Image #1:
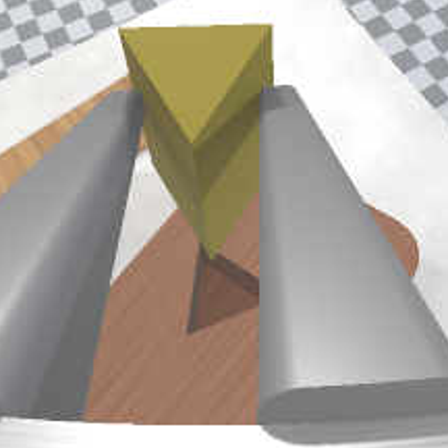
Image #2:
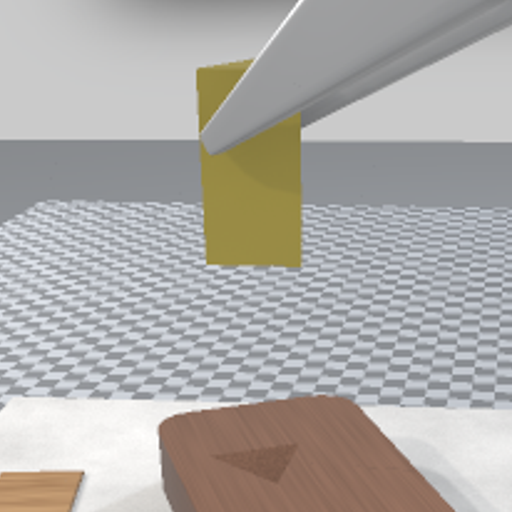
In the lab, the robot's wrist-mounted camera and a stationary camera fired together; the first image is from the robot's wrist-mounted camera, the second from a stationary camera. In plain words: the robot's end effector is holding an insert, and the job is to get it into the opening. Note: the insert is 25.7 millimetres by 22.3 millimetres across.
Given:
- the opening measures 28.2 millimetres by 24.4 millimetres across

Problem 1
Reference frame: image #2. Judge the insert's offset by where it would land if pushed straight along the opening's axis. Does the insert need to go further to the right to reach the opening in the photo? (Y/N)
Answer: N
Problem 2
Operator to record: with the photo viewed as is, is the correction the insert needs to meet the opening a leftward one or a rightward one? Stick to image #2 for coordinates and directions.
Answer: Leftward
